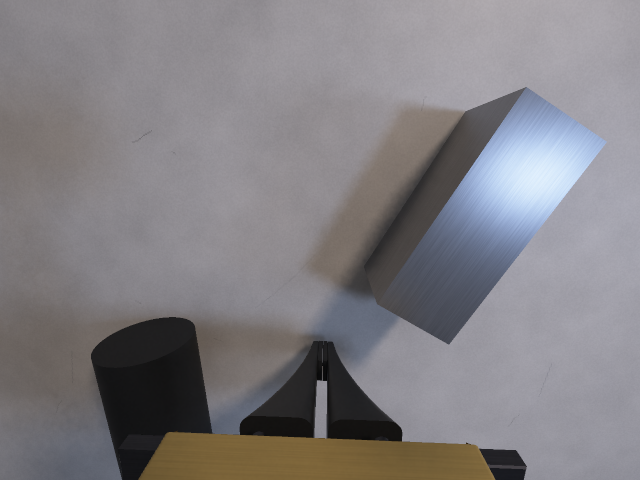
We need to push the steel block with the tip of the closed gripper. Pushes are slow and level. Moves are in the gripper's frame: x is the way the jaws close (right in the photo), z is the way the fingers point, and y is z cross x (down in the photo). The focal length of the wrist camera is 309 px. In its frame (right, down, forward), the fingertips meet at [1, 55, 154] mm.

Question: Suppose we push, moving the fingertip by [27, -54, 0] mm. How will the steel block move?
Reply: It slides, and turns clockwise by about 5° (seen from above).
